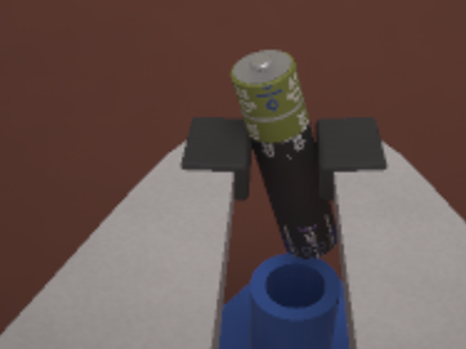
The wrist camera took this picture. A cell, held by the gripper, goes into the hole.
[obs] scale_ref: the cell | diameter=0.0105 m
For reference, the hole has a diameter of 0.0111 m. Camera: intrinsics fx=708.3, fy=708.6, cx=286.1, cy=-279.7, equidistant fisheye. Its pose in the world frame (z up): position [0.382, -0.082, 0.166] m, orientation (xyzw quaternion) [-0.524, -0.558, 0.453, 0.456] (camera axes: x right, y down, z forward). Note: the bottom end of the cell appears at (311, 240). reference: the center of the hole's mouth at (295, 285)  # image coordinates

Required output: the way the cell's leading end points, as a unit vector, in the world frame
[0.05, 0.23, -0.97]
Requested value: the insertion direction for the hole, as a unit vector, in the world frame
[0.00, 0.00, -1.00]
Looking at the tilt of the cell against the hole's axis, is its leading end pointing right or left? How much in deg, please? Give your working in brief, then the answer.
Leading end at (311, 240)
30 mm back along its center line: (279, 130)
If it were straight, that would be at (321, 134)
The difference has a component of 41.9 px left
At about 5.99 px/mm, that's 41.9 / 5.99 = 7.0 mm
Its upper end leans asin(7.0 / 30) = 13° that way, so its leading end points right
Answer: Right, 13°
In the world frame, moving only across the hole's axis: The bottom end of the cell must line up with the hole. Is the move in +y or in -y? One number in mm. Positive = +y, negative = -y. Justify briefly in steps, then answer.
Move right ≈ -2.2 mm, along [0.05, 1.00, 0.00]
Move away from the camera ≈ -9.3 mm, along [-1.00, 0.05, 0.00]
y: -2.2 × 1.0 + -9.3 × 0.05 = -2.7 mm
Answer: -2.7
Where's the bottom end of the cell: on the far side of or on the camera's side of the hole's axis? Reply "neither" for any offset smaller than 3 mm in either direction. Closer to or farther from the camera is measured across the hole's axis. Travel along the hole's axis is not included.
Far side
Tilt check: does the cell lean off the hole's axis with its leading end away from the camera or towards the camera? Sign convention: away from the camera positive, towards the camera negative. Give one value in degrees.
-2
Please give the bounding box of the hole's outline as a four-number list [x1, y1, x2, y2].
[265, 263, 325, 308]
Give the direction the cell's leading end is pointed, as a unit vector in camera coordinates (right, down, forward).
[0.20, 0.97, 0.11]
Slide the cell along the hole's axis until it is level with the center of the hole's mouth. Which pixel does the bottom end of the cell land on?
(310, 249)
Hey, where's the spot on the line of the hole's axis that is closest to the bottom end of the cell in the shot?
(296, 276)
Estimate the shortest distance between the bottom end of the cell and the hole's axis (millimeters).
9.6 mm
